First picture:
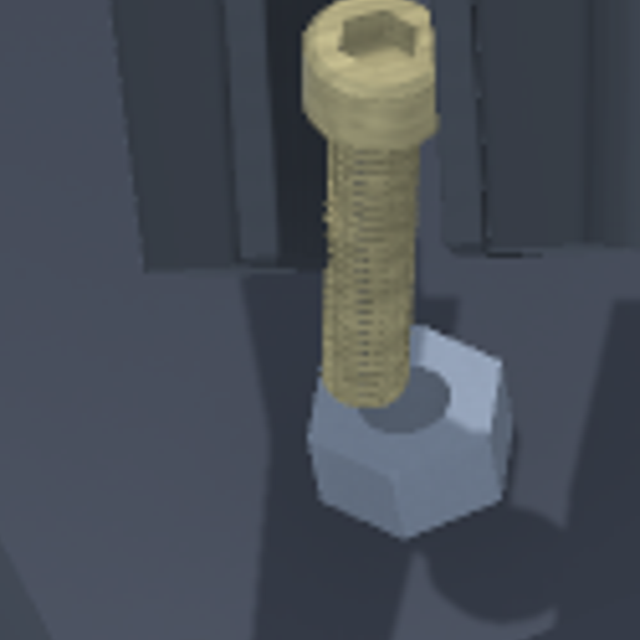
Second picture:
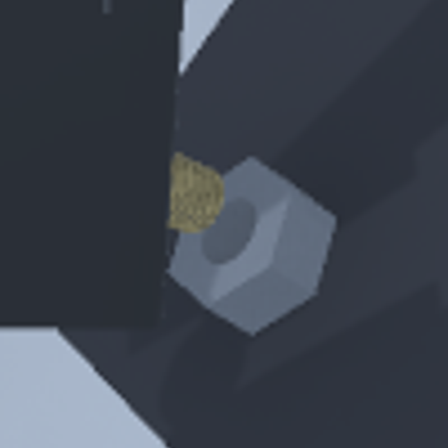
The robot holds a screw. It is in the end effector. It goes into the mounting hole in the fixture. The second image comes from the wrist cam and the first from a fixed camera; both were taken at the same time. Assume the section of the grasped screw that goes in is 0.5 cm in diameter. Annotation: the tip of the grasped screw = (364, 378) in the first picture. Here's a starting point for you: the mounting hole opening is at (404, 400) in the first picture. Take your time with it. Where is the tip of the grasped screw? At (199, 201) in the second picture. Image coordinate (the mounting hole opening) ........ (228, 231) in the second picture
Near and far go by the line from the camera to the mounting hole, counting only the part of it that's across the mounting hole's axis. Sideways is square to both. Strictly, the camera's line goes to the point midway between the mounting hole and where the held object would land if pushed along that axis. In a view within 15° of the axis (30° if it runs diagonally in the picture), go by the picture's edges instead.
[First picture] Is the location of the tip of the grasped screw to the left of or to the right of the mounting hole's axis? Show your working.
Tip at (364, 378), mounting hole at (404, 400)
Gap along the axis ≈ 2.3 mm
Pushed straight in, it lands at (370, 406)
Its miss has a component of 34.6 px to the left
Scale that way ≈ 17.9 px/mm
Offset = 34.6 / 17.9 = 1.9 mm
Final answer: left
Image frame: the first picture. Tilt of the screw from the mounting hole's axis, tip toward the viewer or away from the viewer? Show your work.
If it were straight, the screw would be seen about 46° from end-on
It's seen about 43° from end-on
Its rear end leans 46 - 43 = 3° toward the viewer, so its tip points away from the viewer
Final answer: away
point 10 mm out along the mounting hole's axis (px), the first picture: (378, 270)
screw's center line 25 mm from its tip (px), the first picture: (378, 46)
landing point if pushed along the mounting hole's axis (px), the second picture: (220, 215)
